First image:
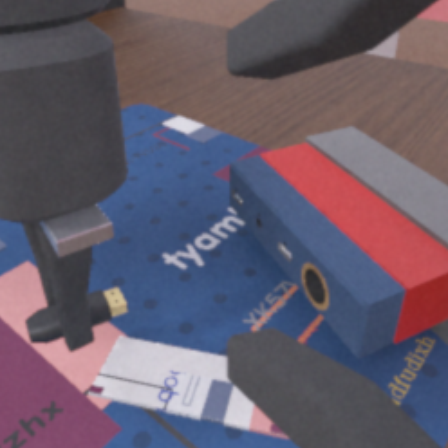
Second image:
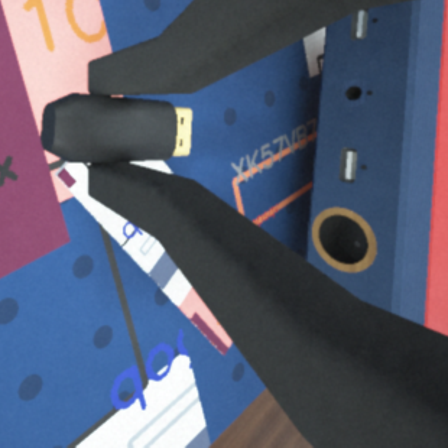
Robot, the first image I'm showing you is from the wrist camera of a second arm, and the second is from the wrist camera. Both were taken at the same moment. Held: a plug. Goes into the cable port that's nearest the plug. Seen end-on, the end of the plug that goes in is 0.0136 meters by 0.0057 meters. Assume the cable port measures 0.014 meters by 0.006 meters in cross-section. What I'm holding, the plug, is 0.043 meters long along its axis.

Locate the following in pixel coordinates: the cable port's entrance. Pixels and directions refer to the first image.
[284, 252]
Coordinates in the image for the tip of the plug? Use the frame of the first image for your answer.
[122, 299]
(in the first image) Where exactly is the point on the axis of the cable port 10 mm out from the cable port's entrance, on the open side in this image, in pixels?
[268, 257]
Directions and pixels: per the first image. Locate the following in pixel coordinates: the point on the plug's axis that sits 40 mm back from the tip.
[34, 329]
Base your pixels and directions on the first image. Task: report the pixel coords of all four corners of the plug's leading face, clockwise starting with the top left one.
[117, 286], [127, 303], [127, 312], [118, 294]
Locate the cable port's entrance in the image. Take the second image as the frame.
[347, 165]
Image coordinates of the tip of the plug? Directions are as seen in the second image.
[183, 131]
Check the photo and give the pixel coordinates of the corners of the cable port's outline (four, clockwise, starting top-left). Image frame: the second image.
[341, 147], [357, 148], [354, 184], [338, 181]
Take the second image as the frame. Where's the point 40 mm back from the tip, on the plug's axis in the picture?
[58, 127]
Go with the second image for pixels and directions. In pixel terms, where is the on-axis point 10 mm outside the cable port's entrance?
[334, 163]
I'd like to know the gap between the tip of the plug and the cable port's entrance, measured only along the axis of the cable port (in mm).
88.0 mm
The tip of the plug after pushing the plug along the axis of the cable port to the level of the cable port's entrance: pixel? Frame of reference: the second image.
[349, 154]
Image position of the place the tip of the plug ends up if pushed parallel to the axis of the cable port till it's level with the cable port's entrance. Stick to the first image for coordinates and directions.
[280, 247]
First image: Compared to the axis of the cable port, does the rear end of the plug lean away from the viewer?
no
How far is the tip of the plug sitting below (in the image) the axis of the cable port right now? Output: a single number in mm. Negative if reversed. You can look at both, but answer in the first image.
-3.1
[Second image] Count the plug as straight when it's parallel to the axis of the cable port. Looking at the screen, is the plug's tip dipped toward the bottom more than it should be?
No
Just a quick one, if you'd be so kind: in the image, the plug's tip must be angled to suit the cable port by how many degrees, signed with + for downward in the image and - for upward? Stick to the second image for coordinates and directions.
+4.5°
